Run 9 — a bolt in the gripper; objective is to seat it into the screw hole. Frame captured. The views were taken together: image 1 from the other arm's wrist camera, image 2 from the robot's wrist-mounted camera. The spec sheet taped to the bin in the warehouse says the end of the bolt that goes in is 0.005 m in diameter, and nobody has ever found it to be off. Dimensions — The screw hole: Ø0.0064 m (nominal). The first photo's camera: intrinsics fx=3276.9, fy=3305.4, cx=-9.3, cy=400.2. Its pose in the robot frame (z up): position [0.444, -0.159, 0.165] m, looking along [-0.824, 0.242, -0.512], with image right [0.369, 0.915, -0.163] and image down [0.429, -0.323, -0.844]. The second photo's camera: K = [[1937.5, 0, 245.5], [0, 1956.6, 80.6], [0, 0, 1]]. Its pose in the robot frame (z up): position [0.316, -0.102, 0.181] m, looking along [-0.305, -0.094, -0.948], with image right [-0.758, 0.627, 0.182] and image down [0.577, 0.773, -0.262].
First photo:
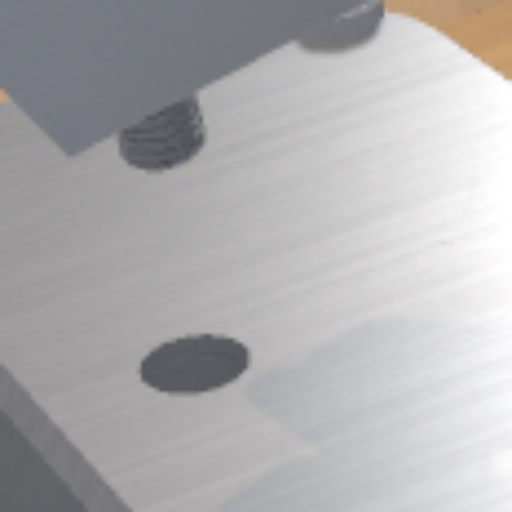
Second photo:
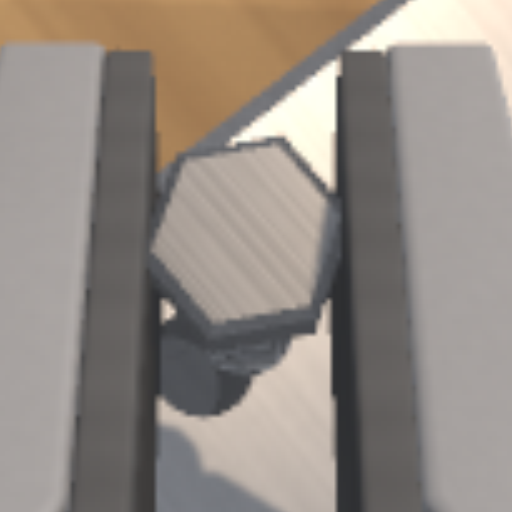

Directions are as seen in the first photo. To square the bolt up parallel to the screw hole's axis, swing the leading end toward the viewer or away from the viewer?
Toward
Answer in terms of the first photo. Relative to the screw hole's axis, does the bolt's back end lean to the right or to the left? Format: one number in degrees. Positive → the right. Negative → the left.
-5
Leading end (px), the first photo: (164, 144)
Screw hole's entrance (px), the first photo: (194, 364)
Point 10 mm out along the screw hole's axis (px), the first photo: (171, 210)
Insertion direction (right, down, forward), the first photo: [0.16, 0.84, 0.51]
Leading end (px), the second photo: (246, 330)
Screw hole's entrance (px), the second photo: (202, 361)
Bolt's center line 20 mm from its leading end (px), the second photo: (246, 246)
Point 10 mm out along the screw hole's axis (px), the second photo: (232, 338)
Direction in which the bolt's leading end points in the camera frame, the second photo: [0.00, 0.30, 0.95]
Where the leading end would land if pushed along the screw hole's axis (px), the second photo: (202, 364)
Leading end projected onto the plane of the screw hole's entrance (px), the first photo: (197, 364)
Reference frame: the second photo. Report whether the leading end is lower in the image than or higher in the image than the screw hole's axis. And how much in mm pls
Lower, 0.2 mm
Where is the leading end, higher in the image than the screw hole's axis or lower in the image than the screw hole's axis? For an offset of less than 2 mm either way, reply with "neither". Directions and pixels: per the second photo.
neither
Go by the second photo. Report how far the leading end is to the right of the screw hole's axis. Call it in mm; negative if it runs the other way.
0.0
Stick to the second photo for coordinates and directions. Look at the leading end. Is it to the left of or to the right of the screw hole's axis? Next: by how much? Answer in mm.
0.0 mm
